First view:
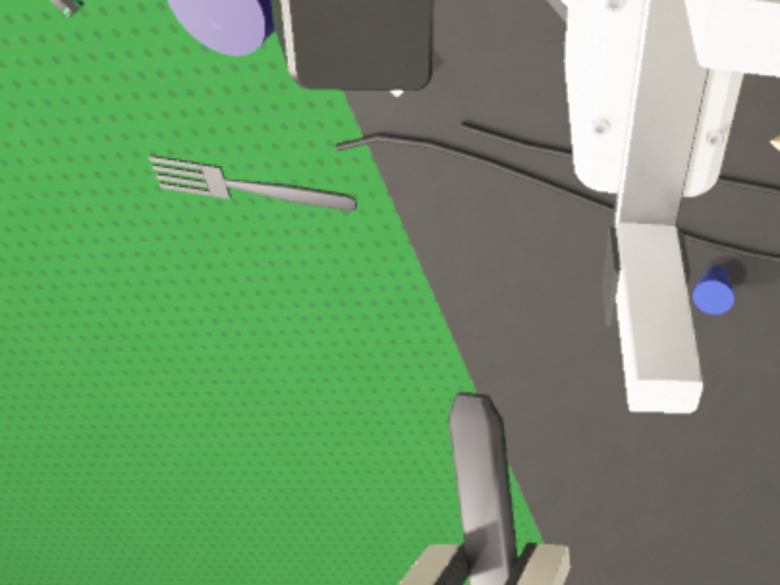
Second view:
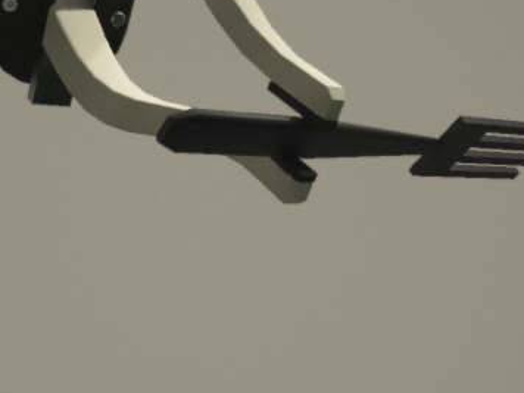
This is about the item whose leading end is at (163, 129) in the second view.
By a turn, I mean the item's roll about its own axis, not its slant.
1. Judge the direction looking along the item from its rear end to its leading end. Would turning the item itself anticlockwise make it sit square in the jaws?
no
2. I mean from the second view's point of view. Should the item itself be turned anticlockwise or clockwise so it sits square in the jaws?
anticlockwise
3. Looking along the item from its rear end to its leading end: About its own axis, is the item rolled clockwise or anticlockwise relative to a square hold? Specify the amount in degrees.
22 deg anticlockwise
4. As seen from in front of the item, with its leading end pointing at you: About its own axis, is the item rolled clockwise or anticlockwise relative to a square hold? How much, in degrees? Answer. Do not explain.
22 deg clockwise
